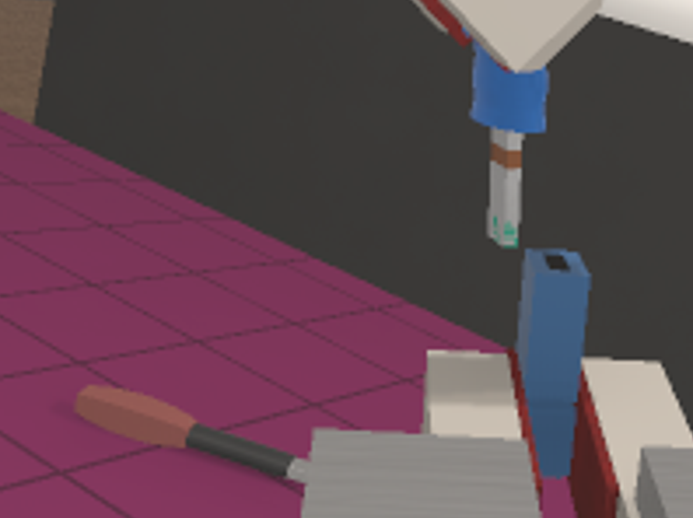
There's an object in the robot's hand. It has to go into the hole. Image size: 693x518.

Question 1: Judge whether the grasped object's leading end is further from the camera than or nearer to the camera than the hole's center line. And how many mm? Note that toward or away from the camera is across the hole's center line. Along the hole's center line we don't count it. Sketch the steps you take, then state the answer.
Tip at (502, 241), hole at (556, 262)
Gap along the axis ≈ 1.3 mm
Pushed straight in, it lands at (501, 252)
Its miss has a component of 5.1 px further from the camera
Scale that way ≈ 2.27 px/mm
Offset = 5.1 / 2.27 = 2.2 mm
Answer: further, 2.2 mm
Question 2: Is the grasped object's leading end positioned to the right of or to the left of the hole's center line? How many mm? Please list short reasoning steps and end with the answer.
Tip at (502, 241), hole at (556, 262)
Gap along the axis ≈ 1.3 mm
Pushed straight in, it lands at (501, 252)
Its miss has a component of 55.4 px to the left
Scale that way ≈ 9.07 px/mm
Offset = 55.4 / 9.07 = 6.1 mm
Answer: left, 6.1 mm
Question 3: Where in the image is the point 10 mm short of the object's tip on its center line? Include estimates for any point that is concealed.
(506, 151)
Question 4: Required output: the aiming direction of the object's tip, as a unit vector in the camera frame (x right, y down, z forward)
[-0.02, 0.95, 0.30]
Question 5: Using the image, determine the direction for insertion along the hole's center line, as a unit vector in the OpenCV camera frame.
[-0.05, 0.95, 0.31]
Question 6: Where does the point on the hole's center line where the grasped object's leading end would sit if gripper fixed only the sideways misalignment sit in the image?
(557, 250)
